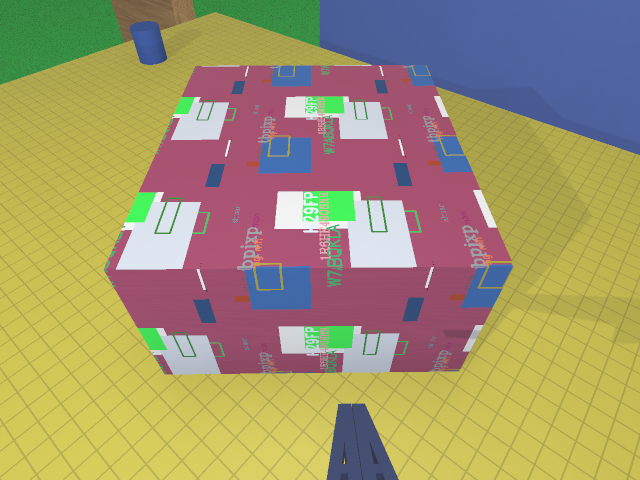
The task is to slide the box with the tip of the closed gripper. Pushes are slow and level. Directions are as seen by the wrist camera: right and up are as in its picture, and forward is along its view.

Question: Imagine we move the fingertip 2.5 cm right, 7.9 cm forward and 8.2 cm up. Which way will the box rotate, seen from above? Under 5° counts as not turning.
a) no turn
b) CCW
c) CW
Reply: b
